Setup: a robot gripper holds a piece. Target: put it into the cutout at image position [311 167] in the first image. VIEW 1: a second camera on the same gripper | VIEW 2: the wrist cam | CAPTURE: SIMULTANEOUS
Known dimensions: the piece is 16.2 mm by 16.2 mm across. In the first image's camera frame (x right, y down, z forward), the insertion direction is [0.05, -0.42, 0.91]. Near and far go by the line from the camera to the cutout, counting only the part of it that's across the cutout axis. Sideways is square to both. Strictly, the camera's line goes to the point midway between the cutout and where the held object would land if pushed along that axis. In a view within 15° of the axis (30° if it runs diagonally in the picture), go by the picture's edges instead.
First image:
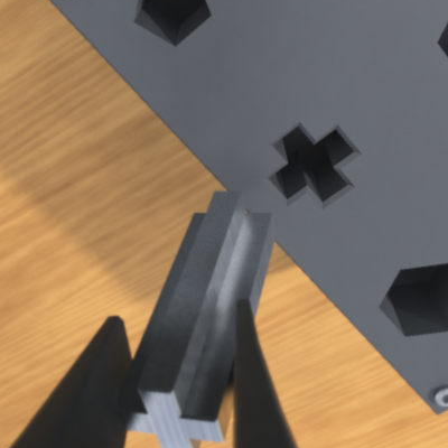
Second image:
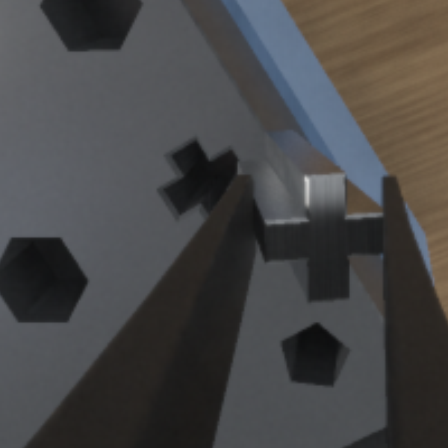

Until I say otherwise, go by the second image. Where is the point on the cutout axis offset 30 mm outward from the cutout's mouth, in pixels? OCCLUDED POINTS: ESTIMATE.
(162, 245)
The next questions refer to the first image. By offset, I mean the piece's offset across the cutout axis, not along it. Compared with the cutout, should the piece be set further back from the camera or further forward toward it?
Further forward
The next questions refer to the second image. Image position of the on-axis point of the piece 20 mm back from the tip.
(295, 194)
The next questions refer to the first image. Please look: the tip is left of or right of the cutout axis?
left
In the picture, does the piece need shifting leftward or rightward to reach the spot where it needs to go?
It needs shifting rightward.
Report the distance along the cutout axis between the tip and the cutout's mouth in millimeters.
9 mm
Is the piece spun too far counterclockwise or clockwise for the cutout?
Clockwise
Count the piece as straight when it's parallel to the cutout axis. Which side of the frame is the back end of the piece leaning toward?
Left
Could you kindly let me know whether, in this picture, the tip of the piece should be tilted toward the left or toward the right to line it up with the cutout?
The tip should be tilted toward the left.
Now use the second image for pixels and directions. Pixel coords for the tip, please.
(279, 172)
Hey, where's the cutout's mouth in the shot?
(204, 183)
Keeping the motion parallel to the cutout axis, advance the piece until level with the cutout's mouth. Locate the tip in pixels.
(285, 158)
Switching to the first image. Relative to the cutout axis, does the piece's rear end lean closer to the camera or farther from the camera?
farther
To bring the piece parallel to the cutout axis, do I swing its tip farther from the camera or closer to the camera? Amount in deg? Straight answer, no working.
8 degrees farther
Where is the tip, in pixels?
(235, 222)
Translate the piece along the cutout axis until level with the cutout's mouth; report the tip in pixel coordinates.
(234, 202)
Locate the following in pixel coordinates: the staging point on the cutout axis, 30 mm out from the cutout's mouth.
(335, 242)
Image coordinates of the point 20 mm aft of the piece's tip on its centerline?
(211, 292)
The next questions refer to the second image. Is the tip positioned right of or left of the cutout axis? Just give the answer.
right
